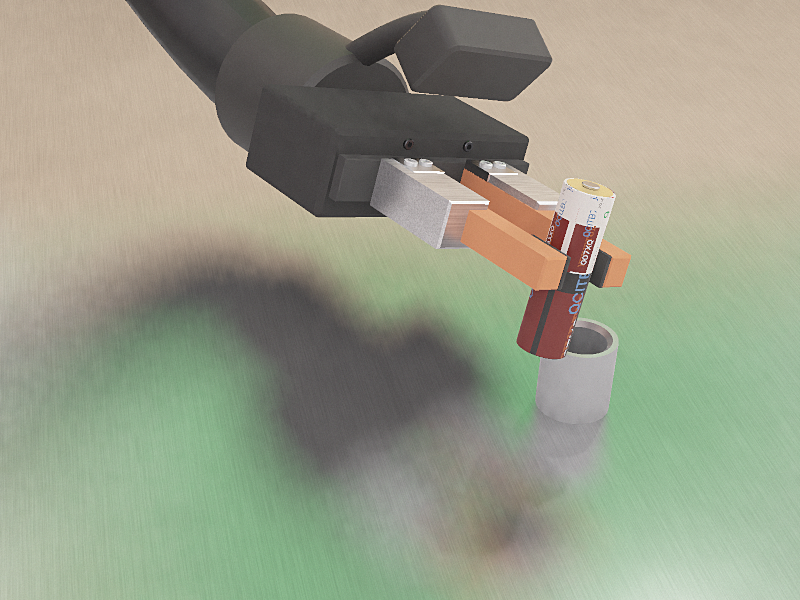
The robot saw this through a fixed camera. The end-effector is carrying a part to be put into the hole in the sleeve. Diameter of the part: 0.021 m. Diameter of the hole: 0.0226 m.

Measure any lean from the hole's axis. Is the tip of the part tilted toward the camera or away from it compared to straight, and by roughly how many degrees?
Toward the camera, 12°
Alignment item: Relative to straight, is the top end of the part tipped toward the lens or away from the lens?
The top end is tipped 12° away from the lens.
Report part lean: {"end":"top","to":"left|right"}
{"end":"top","to":"right"}
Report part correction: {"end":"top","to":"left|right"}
{"end":"top","to":"left"}
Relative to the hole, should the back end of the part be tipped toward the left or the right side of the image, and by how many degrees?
Toward the left side, 9 degrees
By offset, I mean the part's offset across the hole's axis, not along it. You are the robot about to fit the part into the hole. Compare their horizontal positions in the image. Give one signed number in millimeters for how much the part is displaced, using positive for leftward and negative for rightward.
+16 mm
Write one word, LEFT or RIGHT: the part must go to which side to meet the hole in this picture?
RIGHT
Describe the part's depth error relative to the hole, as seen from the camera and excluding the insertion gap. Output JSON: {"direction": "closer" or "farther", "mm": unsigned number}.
{"direction": "closer", "mm": 20}
